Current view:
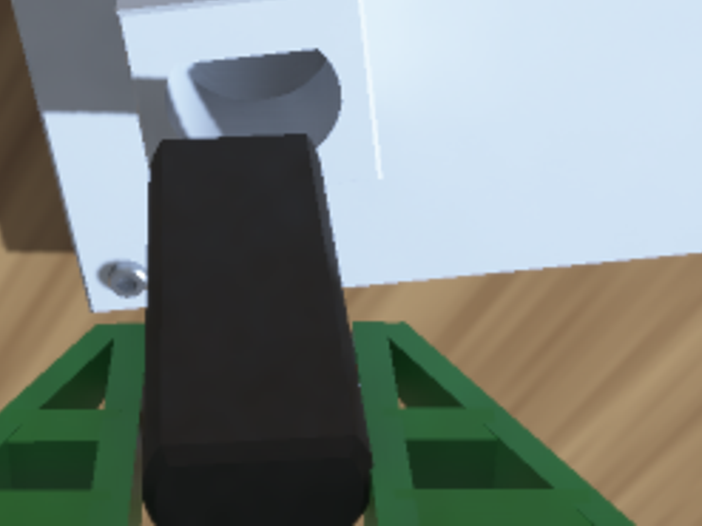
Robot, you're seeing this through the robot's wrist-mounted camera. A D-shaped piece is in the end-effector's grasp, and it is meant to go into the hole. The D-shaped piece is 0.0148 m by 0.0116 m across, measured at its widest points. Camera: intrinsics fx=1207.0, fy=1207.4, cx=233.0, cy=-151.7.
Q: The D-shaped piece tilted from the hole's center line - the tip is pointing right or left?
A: Left
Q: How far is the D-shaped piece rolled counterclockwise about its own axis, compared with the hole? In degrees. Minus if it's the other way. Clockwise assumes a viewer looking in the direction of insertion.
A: -7
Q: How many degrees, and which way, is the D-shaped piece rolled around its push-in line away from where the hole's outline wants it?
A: 7° clockwise.
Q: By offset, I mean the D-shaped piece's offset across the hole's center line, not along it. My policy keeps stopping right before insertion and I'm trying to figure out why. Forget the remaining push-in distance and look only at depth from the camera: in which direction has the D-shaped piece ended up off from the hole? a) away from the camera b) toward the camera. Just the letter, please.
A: a
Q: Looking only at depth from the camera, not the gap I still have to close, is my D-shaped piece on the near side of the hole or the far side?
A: It's on the far side.
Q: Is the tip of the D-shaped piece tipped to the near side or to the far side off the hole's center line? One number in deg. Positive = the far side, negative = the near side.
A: 0
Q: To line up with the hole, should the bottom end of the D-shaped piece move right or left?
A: Right
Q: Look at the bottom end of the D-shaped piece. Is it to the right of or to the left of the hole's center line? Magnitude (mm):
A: Left, 1.7 mm
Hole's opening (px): (253, 100)
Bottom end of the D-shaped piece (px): (234, 169)
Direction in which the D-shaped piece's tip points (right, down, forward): [-0.05, -0.42, 0.91]
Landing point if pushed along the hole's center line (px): (235, 120)
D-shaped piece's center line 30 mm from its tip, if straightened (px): (232, 483)
